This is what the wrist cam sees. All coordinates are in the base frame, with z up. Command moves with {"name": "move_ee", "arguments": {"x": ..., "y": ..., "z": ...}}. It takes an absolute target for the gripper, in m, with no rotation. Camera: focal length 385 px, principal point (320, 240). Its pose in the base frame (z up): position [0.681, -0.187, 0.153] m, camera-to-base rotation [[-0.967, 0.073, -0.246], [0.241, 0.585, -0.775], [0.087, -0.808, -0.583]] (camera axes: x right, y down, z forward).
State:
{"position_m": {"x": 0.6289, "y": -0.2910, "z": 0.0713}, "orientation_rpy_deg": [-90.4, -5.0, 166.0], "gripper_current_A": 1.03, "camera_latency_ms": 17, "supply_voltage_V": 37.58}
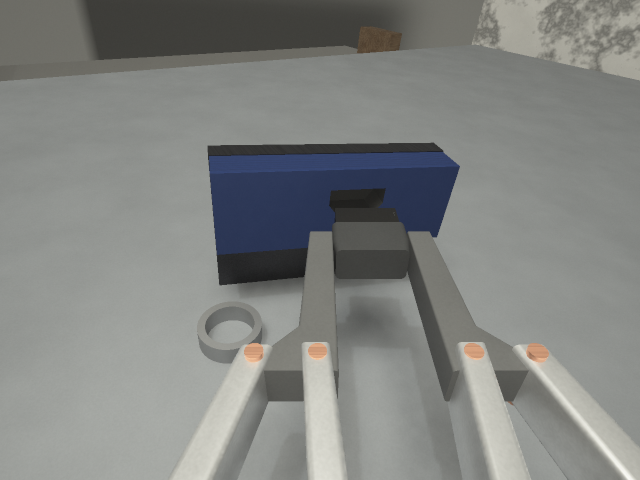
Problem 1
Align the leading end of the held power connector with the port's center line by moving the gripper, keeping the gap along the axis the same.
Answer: {"name": "move_ee", "arguments": {"x": 0.6278, "y": -0.2910, "z": 0.0721}}

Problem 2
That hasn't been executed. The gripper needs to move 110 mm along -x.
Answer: {"name": "move_ee", "arguments": {"x": 0.5189, "y": -0.2910, "z": 0.0713}}
